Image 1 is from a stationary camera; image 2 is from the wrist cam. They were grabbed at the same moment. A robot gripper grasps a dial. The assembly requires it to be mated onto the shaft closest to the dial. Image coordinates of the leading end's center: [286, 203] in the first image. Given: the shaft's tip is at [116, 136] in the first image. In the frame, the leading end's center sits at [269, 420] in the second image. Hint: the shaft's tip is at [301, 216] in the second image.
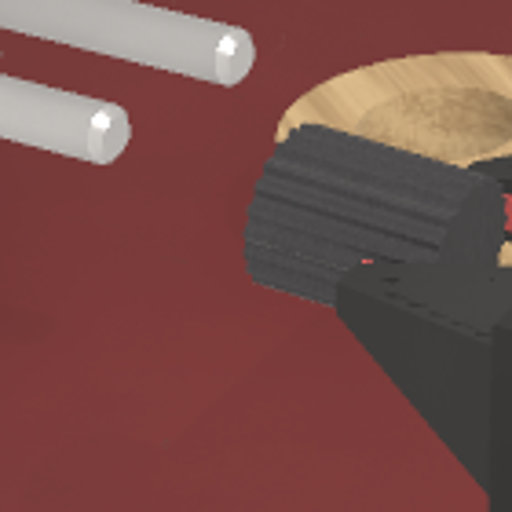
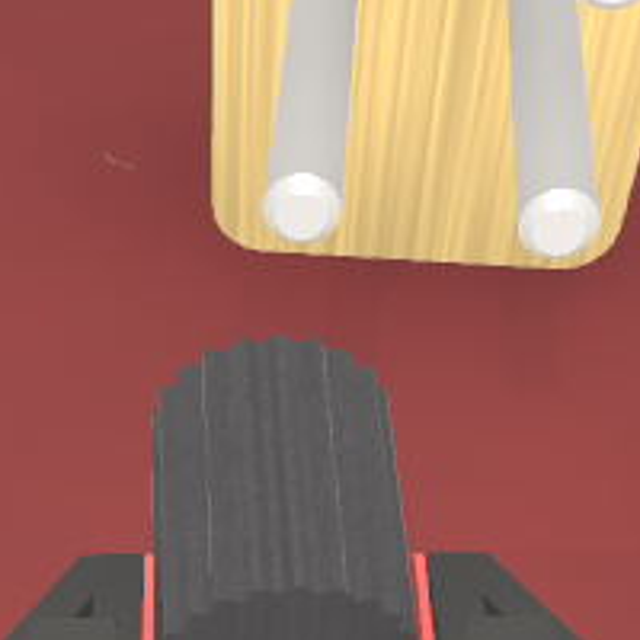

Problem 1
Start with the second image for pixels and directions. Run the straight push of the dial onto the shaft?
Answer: Not yet. Tilt the dial's rear end 8.0° left and 7.2° to the near side, pivoting on its leading end. Shift the dial 0.7 mm right and 2.2 mm to the near side. Then slide it straight on.
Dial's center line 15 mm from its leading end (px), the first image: [405, 239]
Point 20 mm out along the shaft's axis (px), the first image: [255, 174]
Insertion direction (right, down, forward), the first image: [-0.90, -0.18, 0.40]
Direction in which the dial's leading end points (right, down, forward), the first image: [-0.94, -0.25, 0.23]
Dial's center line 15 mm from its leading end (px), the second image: [280, 573]
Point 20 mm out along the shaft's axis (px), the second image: [285, 361]
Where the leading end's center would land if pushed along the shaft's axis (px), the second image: [290, 237]
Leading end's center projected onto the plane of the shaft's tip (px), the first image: [113, 156]
